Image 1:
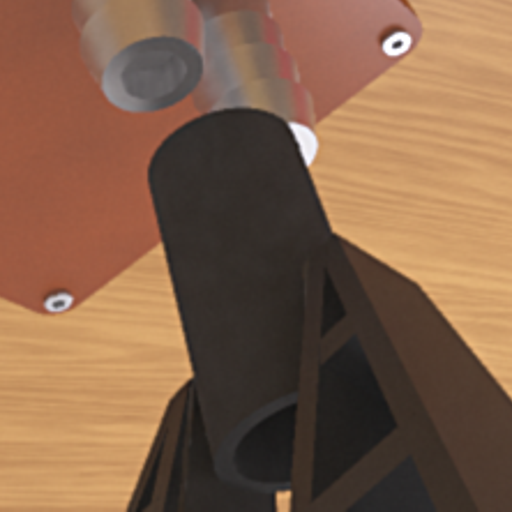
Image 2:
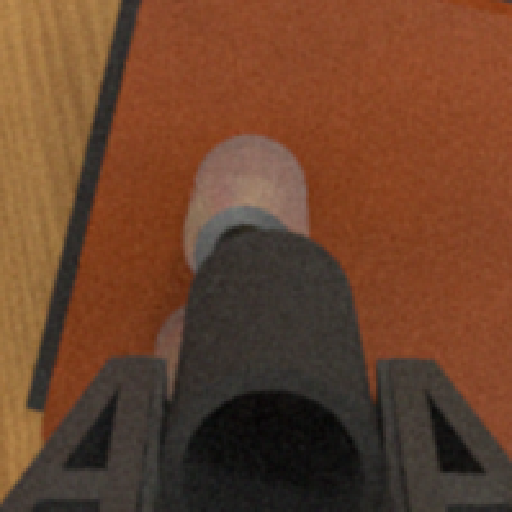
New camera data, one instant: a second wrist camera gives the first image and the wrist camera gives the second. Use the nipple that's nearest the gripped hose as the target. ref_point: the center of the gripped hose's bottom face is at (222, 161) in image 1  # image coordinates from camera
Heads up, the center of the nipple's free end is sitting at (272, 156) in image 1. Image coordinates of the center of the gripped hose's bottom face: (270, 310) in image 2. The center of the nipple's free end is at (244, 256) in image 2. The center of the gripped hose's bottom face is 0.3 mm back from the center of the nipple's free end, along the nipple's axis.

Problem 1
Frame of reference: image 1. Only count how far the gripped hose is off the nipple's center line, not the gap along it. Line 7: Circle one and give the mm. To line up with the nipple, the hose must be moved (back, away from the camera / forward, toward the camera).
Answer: Back, away from the camera, 3.1 mm
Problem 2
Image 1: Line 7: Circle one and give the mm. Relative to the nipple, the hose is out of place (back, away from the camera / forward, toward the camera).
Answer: Forward, toward the camera, 3.1 mm
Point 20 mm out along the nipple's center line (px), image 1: (320, 280)
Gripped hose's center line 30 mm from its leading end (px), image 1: (286, 365)
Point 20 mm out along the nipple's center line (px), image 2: (239, 320)
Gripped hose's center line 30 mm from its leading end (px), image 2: (271, 432)
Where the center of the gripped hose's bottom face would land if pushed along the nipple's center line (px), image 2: (270, 309)
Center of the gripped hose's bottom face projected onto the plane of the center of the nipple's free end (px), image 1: (222, 159)
